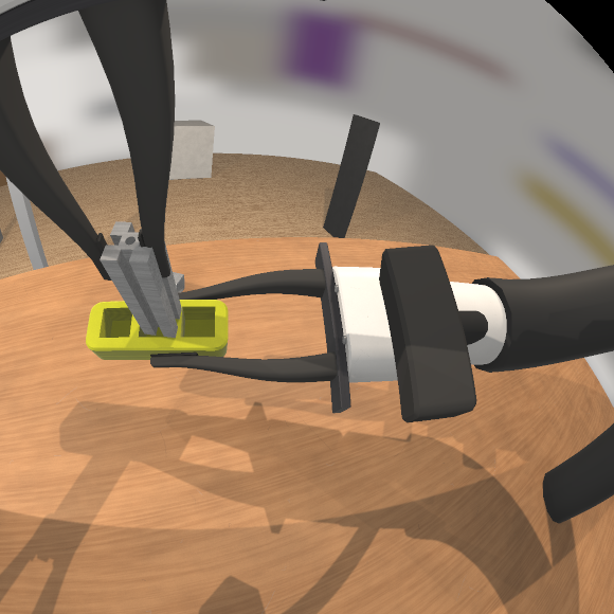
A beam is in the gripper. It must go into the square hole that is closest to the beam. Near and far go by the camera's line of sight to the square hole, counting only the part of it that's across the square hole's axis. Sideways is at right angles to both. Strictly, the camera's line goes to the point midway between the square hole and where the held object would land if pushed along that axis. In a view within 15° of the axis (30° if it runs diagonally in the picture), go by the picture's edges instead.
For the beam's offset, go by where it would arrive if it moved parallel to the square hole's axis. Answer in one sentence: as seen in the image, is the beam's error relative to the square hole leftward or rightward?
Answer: Its error is rightward.
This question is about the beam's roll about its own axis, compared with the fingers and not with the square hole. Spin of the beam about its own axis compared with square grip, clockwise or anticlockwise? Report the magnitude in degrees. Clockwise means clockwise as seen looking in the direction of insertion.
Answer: clockwise, 8°
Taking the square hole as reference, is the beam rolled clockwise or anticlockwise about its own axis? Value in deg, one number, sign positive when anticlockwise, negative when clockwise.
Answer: -8
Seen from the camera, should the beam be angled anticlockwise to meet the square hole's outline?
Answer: Yes
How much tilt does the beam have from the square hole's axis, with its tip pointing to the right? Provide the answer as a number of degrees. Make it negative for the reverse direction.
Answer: +1
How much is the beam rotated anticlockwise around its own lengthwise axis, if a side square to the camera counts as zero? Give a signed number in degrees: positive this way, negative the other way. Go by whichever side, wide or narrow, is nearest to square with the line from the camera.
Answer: -33
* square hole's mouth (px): x=156, y=321
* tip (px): x=163, y=321
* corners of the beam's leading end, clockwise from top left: x=151, y=305, x=181, y=308, x=175, y=338, x=144, y=333
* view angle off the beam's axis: 26°
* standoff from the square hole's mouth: 0 mm
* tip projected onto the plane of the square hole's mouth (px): x=163, y=321
